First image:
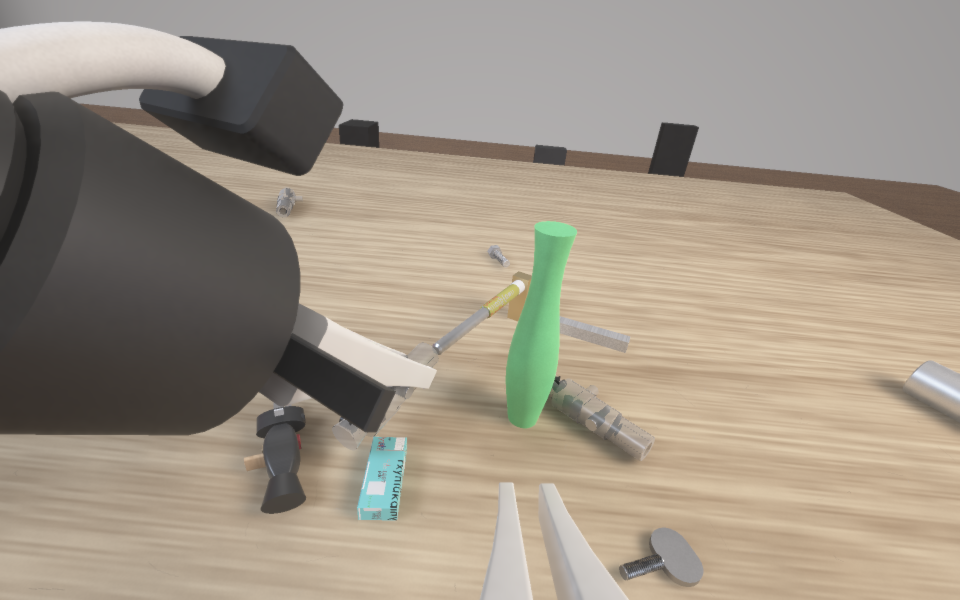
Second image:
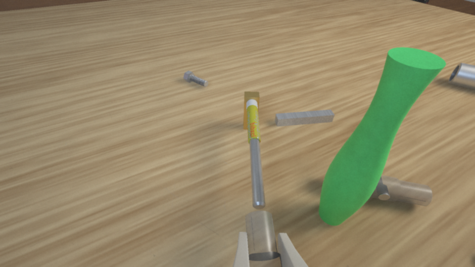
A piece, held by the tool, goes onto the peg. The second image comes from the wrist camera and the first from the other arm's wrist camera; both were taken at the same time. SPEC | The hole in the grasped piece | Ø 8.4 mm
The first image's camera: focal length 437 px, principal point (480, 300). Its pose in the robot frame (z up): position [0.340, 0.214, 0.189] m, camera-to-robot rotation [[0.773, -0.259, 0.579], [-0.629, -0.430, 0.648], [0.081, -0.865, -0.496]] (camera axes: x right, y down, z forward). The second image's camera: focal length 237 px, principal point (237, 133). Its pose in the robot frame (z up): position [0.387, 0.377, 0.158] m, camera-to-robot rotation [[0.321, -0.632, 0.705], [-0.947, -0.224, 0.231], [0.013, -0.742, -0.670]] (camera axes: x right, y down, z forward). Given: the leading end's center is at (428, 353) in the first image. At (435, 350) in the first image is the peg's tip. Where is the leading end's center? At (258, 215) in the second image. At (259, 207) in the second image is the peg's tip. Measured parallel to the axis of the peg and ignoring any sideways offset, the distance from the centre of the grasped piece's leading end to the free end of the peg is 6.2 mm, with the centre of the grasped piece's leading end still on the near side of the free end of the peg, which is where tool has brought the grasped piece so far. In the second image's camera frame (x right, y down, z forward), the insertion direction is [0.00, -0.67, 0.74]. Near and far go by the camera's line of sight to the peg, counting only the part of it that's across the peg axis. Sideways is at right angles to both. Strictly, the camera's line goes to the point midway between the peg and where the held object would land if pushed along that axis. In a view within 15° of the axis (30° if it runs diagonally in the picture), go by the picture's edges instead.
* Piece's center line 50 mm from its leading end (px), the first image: (371, 410)
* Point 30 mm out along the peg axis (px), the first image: (402, 376)
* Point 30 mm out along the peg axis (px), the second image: (262, 260)
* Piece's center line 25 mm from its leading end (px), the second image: (264, 264)
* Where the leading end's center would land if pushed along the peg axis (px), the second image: (257, 206)
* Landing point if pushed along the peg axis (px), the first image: (434, 348)
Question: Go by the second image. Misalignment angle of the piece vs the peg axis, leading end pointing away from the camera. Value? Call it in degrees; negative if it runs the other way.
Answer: -7
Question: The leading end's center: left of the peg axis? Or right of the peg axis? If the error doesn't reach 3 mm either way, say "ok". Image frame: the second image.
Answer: ok
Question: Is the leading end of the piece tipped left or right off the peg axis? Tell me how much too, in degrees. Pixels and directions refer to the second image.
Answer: Left, 3°
